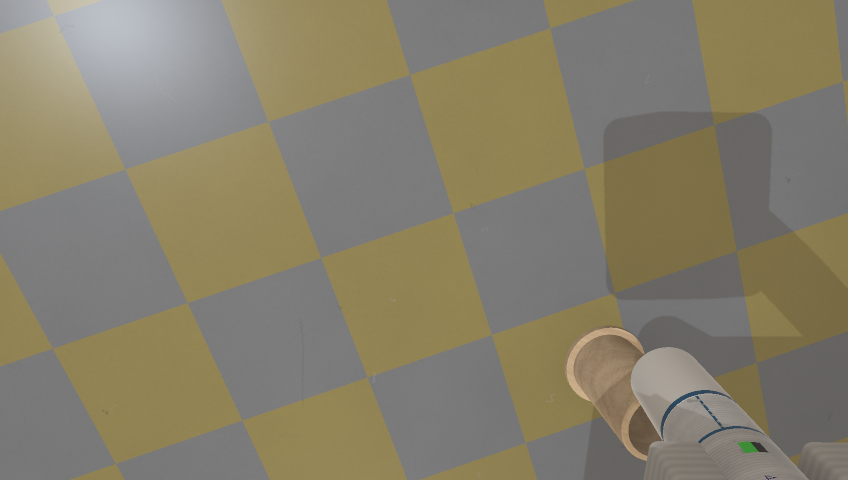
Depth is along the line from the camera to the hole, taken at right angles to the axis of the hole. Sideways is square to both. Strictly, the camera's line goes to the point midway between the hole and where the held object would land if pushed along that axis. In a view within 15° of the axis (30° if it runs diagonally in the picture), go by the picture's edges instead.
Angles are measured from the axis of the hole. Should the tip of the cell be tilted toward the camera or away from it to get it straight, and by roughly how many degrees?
Toward the camera, 7°

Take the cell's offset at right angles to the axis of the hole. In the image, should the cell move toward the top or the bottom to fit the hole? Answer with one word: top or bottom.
bottom

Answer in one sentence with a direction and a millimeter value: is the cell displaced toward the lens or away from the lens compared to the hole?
It is displaced 13.6 mm toward the lens.

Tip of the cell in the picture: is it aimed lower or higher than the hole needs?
higher
